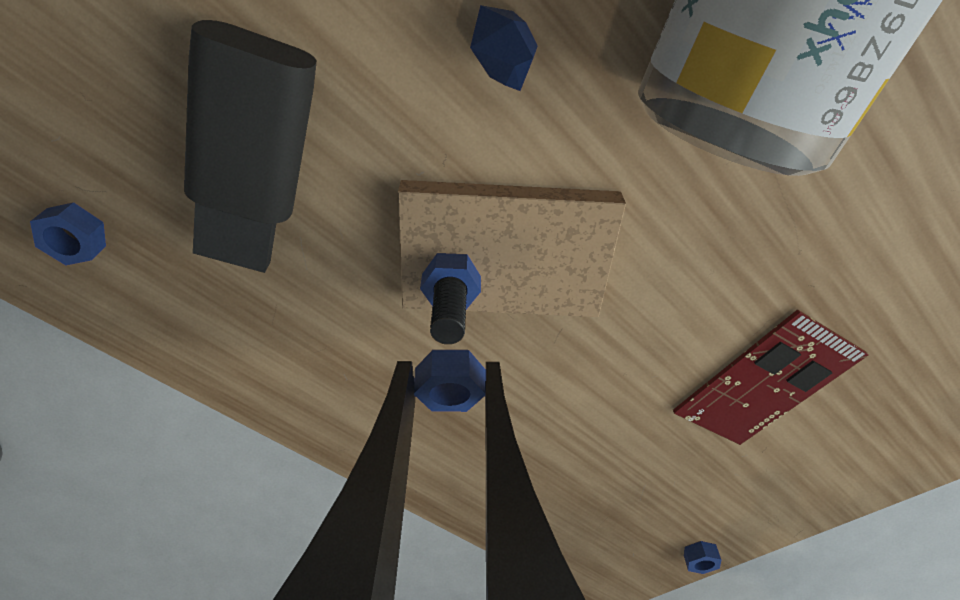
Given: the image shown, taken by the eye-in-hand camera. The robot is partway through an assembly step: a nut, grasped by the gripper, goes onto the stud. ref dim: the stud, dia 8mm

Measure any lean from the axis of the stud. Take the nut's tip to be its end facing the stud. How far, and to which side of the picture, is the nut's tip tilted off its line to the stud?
2.5° to the left
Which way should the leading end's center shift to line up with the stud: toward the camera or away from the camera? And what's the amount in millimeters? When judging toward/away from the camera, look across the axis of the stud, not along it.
toward, 2 mm
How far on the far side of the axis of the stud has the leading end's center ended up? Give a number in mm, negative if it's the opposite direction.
2
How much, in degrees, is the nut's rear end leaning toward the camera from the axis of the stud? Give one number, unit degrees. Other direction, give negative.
-9.2
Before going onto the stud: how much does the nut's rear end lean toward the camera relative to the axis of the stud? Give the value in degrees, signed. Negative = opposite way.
-9.2
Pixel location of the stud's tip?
(447, 332)
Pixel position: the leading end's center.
(450, 367)
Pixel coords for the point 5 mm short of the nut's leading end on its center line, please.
(450, 387)
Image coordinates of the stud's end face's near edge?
(448, 319)
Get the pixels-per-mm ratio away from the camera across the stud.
3.4
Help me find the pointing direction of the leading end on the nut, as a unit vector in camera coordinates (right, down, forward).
[-0.03, -0.73, 0.68]
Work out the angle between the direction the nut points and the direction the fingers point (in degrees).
9.5°
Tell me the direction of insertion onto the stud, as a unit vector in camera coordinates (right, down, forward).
[0.00, -0.61, 0.79]
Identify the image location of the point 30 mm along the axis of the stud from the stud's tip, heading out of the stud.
(439, 443)
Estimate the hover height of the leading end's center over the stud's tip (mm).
8 mm
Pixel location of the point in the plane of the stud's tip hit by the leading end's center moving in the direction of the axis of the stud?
(451, 340)
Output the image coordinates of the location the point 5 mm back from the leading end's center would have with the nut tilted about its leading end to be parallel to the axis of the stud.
(449, 384)
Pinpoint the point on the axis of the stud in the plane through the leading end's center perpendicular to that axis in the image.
(445, 359)
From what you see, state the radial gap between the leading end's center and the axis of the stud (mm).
3 mm
